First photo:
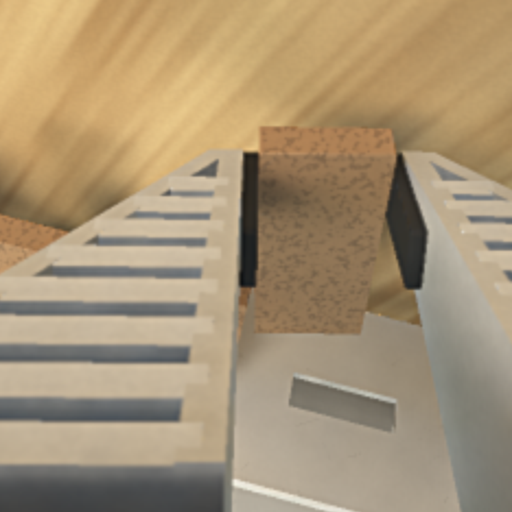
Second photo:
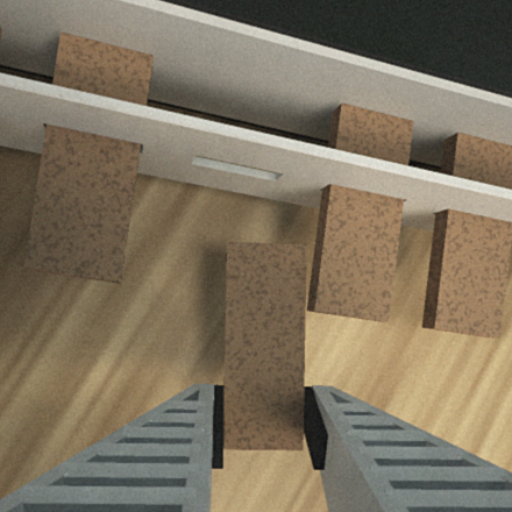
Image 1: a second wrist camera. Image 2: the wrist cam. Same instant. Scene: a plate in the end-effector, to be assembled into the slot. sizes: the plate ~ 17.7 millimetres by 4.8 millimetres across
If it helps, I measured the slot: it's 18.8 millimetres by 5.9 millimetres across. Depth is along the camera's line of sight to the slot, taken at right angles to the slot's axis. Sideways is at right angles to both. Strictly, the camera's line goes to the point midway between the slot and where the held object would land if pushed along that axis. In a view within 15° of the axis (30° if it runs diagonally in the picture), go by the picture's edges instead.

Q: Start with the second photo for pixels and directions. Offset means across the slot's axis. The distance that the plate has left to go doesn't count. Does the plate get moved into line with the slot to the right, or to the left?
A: left
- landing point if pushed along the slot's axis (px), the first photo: [293, 357]
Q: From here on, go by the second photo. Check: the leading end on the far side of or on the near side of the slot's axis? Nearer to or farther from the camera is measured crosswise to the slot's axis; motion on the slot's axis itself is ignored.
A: far side
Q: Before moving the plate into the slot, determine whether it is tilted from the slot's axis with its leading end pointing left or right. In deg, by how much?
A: 7 deg left
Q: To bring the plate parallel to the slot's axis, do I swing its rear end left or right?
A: left
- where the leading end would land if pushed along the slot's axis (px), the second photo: [274, 184]
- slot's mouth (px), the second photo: [237, 168]
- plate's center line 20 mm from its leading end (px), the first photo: [314, 253]
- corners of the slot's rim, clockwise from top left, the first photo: [294, 372], [397, 399], [395, 433], [288, 405]
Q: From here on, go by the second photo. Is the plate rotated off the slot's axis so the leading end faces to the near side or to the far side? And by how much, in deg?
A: 2 deg to the near side
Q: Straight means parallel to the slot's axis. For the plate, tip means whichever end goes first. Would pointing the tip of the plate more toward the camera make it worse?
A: Yes
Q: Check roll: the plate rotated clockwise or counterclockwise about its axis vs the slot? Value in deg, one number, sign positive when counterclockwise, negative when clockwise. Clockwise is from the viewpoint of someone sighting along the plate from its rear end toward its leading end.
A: 11
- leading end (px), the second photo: [265, 244]
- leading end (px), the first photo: [306, 320]
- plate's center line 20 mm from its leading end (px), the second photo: [264, 332]
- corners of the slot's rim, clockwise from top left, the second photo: [195, 155], [283, 173], [275, 181], [191, 163]
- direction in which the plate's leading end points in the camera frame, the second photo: [0.02, -1.00, 0.01]
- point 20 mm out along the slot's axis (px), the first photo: [369, 349]
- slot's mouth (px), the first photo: [343, 402]
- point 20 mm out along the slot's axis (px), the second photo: [224, 262]
